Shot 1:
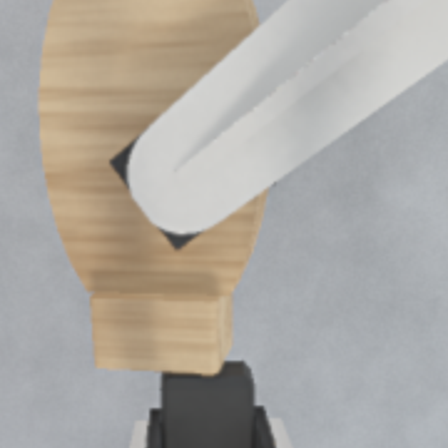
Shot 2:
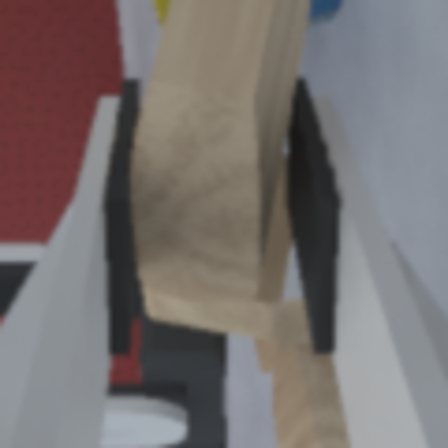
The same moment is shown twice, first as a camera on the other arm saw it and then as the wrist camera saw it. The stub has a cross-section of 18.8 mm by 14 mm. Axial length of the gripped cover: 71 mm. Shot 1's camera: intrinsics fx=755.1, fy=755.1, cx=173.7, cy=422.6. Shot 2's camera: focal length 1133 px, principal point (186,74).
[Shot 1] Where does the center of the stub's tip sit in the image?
(206,368)
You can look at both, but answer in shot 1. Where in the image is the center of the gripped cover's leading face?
(166,355)
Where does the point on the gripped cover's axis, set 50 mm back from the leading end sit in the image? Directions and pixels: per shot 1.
(157,97)
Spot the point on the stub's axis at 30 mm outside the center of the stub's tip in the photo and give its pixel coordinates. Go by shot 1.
(204,216)
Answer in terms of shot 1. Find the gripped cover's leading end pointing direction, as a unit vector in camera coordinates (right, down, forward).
[0.03, 0.92, 0.40]
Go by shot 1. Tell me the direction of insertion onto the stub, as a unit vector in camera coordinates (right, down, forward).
[0.03, 0.92, 0.38]
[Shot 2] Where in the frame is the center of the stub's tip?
(182,307)
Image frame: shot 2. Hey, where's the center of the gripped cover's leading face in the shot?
(225,256)
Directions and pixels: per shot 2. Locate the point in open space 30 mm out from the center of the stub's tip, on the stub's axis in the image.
(180,221)
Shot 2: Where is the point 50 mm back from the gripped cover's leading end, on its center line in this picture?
(226,87)
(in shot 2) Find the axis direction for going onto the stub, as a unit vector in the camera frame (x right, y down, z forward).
[0.01, 0.56, 0.83]
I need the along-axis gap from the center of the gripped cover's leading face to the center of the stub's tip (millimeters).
0.8 mm
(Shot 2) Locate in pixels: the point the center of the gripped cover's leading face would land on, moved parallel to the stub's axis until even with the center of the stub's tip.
(225,259)
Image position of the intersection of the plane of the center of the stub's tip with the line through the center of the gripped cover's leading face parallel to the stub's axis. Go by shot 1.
(166,359)
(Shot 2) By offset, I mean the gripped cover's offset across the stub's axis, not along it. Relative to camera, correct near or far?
Near
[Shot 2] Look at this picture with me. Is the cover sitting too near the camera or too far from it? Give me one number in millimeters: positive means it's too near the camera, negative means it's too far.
-8.5 mm
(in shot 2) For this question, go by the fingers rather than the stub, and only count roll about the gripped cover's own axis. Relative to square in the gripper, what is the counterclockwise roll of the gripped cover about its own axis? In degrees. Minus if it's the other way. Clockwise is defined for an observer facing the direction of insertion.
-12.4
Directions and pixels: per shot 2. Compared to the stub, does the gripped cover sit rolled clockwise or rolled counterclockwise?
Clockwise
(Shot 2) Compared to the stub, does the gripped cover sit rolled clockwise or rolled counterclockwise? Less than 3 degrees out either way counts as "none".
Clockwise
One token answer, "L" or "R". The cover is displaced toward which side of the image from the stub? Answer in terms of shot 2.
R
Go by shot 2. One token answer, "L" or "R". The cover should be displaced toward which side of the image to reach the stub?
L
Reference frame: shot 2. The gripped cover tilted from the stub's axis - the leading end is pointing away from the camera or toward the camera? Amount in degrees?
0.0 degrees
